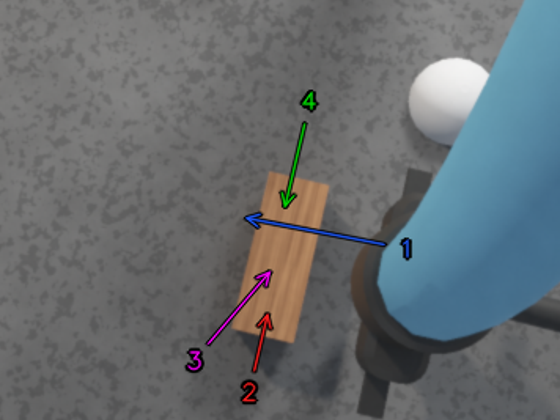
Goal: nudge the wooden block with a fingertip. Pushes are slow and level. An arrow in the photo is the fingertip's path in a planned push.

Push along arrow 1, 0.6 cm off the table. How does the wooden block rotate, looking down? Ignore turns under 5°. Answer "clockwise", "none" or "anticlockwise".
anticlockwise

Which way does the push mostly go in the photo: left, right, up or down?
left
